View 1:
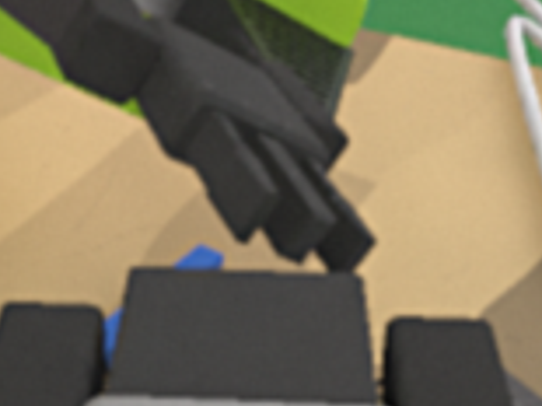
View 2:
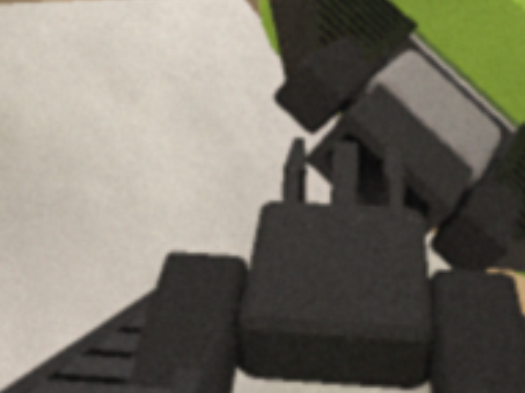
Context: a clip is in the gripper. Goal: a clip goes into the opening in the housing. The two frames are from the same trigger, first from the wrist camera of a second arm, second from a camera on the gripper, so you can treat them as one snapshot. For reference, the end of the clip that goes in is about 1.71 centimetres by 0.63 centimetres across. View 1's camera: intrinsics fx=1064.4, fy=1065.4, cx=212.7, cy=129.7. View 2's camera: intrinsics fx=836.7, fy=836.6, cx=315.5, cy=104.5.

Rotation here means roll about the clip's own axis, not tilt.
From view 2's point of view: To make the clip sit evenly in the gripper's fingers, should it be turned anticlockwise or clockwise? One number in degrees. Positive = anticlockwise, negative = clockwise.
0
